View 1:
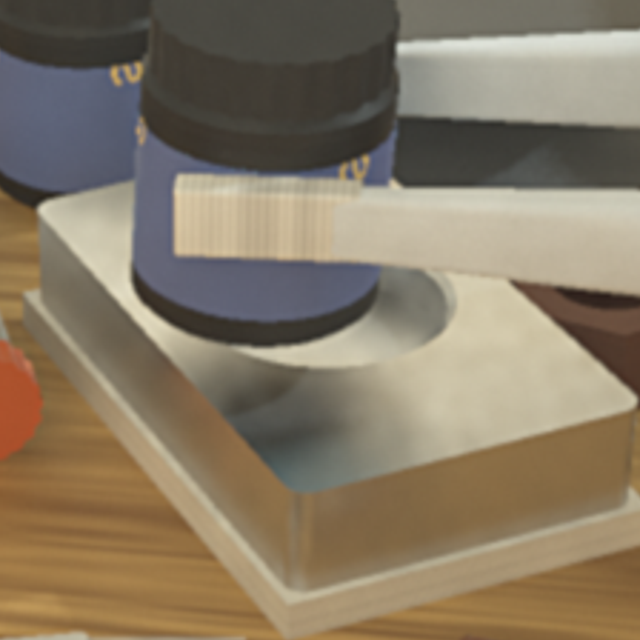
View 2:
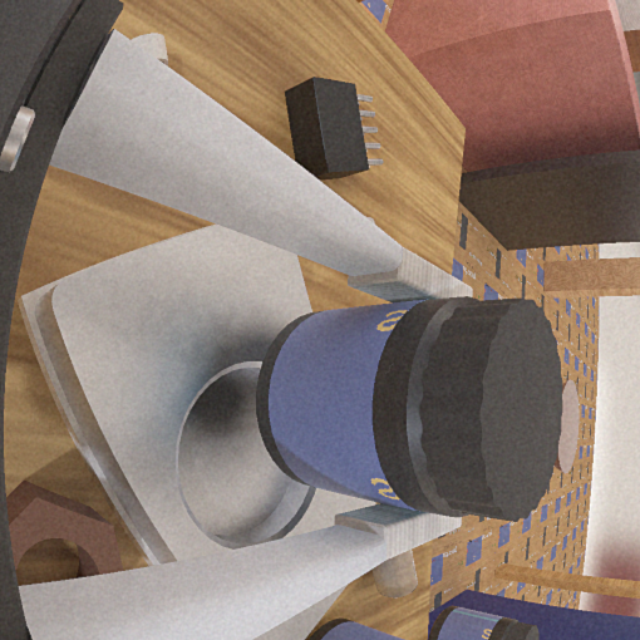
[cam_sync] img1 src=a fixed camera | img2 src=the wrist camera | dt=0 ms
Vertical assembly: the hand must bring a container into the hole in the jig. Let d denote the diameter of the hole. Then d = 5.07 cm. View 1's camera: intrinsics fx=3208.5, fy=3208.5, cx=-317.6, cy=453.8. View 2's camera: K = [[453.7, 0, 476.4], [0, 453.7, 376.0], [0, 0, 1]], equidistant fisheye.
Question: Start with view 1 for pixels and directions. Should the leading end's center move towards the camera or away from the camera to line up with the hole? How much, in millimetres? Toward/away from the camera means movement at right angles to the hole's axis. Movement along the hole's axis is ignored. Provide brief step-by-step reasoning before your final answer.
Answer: View 1: leading end at [253, 288], hole at [323, 298]
View 2: leading end at [322, 399], hole at [258, 457]
Let g be the gap along the axis, d the offset away from view 1's camera, and s the offset to the right in view 1
s ≈ -14.2 mm
In view 1 it looks 1.7 mm out along the axis: 0.86 g + 0.51 d + 0.01 s = 1.7
In view 2 it looks -20.1 mm across the axis (down is positive): 0.96 d + 0.27 s = -20.1
Solving: g = 12.2 mm, d = -16.9 mm
Final answer: 16.9 mm away
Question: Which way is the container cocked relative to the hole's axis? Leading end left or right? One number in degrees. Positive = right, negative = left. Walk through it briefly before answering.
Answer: Leading end at [253, 288]
50 mm back along its center line: [270, 66]
If it were straight, that would be at [256, 65]
The difference has a component of 13.9 px right
At about 5.26 px/mm, that's 13.9 / 5.26 = 2.6 mm
Its rear end leans asin(2.6 / 50) = 3° that way, so its leading end points left
Final answer: -3
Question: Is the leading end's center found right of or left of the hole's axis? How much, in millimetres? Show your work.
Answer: Leading end at [253, 288], hole at [323, 298]
Gap along the axis ≈ 12.1 mm
Pushed straight in, it lands at [252, 339]
Its miss has a component of 70.3 px left
Scale that way ≈ 4.95 px/mm
Offset = 70.3 / 4.95 = 14.2 mm
Final answer: 14.2 mm left
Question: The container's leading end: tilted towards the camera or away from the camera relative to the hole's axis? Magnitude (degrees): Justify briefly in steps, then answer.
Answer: If it were straight, the container would be seen about 59° from end-on
It's seen about 59° from end-on
Its rear end leans 59 - 59 = 0°
Final answer: 0°
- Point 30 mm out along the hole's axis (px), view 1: [327, 170]
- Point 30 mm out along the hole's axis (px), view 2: [334, 473]
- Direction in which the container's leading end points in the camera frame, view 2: [-0.89, -0.01, 0.46]
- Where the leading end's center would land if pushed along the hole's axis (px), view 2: [294, 397]
